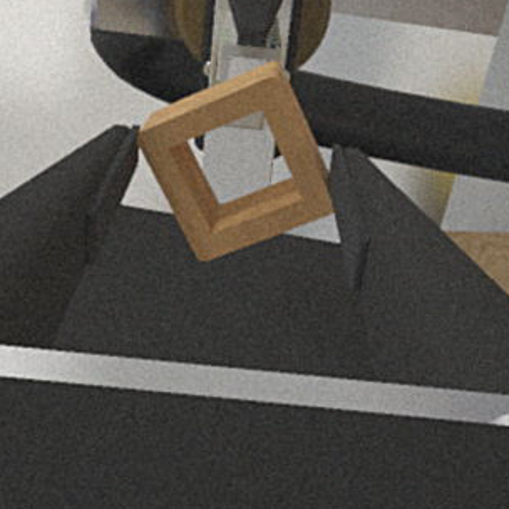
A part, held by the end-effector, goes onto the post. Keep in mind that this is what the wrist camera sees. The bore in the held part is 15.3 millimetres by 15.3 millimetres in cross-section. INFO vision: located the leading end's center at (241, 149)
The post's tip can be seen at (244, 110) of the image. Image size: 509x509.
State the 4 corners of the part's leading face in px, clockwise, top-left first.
(148, 113), (278, 57), (334, 184), (208, 232)
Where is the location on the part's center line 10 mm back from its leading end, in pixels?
(236, 171)
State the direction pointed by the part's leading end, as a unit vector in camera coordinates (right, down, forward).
[0.09, -0.35, 0.93]
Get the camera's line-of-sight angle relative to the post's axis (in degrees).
17
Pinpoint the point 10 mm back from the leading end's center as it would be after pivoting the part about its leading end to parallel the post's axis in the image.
(240, 171)
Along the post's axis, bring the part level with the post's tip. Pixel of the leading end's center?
(244, 110)
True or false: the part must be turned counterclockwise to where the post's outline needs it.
False
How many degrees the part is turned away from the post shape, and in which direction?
30° counterclockwise
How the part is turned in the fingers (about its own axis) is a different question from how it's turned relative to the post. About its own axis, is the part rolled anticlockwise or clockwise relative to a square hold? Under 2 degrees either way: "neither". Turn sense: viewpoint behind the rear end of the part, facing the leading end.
Anticlockwise
